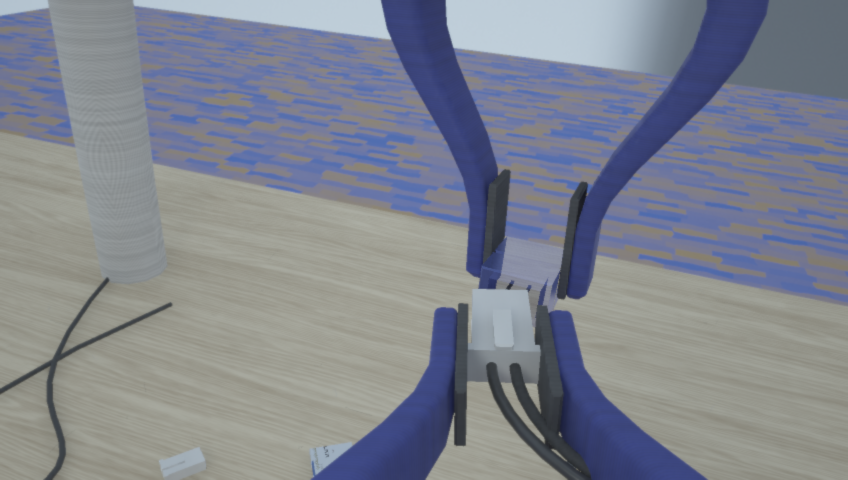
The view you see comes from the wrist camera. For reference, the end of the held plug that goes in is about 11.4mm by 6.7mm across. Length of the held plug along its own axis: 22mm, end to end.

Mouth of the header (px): [511, 298]
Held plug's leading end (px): [499, 302]
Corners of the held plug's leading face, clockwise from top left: [472, 288], [527, 289], [525, 316], [471, 315]
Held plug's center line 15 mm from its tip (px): [501, 344]
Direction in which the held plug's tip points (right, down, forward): [0.07, -0.45, 0.89]
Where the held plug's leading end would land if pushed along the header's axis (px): [510, 285]

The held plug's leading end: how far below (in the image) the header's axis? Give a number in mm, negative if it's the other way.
-3.1

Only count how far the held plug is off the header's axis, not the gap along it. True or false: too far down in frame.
False

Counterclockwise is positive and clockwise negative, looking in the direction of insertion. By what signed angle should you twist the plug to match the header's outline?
-6°

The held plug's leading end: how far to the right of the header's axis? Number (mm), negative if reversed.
-0.5

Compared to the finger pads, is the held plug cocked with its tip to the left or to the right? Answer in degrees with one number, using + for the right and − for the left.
0

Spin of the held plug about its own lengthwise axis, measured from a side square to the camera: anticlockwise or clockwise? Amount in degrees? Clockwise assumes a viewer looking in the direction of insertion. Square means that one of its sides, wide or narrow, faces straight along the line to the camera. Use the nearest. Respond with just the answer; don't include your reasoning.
5 degrees clockwise

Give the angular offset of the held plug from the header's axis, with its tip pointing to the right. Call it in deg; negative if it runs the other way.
-18

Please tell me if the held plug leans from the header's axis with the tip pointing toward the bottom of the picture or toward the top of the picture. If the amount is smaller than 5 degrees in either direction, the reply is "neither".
Up
